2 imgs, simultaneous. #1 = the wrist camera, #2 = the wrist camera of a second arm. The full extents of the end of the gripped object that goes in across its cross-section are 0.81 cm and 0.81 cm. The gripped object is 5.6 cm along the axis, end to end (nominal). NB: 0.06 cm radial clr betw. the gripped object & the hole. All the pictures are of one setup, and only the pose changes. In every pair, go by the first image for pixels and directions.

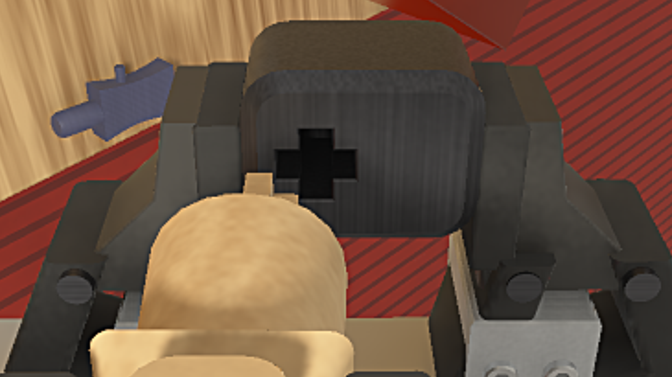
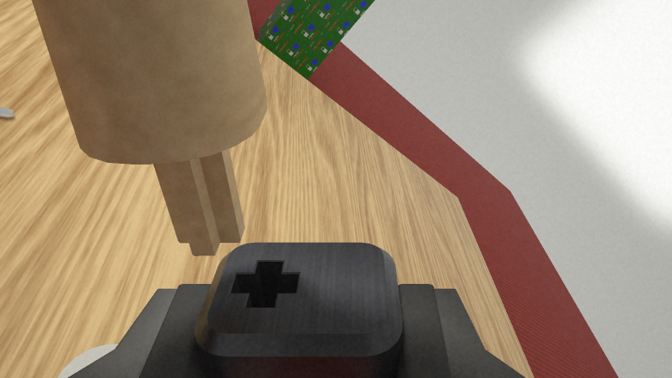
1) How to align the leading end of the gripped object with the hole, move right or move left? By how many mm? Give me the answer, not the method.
Right, 5.9 mm
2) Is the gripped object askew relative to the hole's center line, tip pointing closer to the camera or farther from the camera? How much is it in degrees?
0 degrees
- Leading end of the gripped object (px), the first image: [261, 204]
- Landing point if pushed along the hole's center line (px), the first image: [264, 167]
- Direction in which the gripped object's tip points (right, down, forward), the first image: [0.01, -0.48, 0.88]

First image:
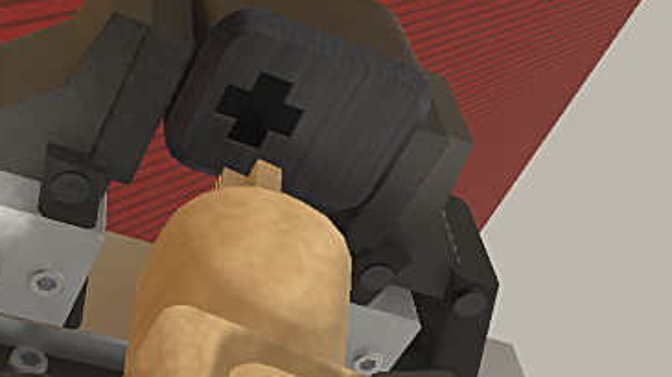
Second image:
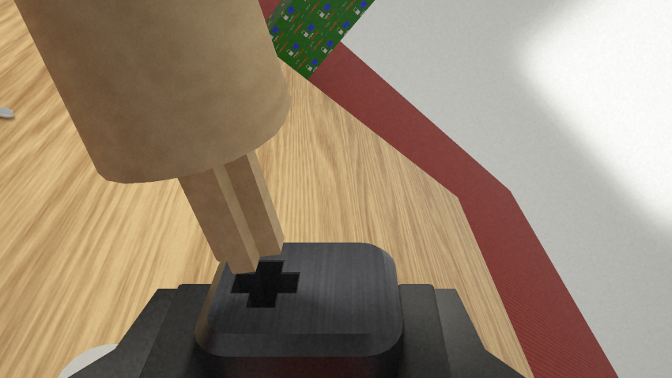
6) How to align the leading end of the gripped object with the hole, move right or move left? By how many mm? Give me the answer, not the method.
Right, 2.2 mm
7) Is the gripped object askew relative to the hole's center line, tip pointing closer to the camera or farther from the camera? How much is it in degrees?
Farther, 6 degrees
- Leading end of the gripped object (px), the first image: [253, 191]
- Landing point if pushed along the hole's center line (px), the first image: [245, 142]
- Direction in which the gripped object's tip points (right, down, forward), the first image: [-0.01, -0.51, 0.86]

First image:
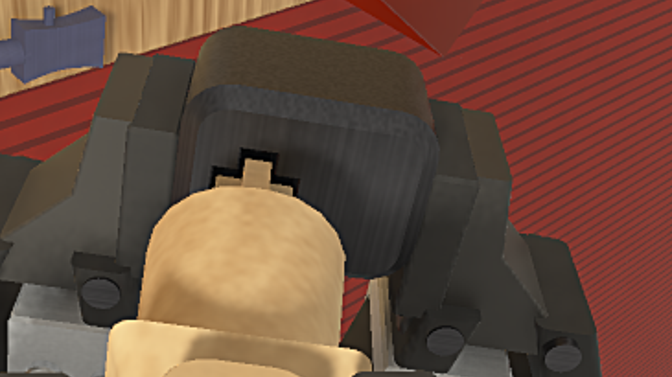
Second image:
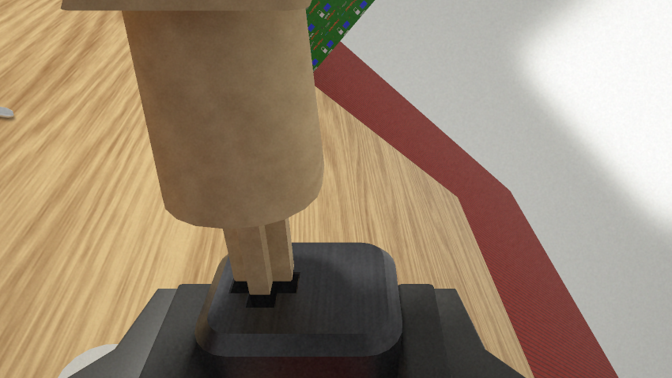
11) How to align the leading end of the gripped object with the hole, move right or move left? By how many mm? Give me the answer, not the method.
0.0 mm
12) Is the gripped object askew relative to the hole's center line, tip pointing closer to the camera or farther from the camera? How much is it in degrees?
0 degrees
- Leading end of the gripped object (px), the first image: [253, 191]
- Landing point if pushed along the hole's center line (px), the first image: [253, 186]
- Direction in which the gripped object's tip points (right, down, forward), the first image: [-0.01, -0.51, 0.86]
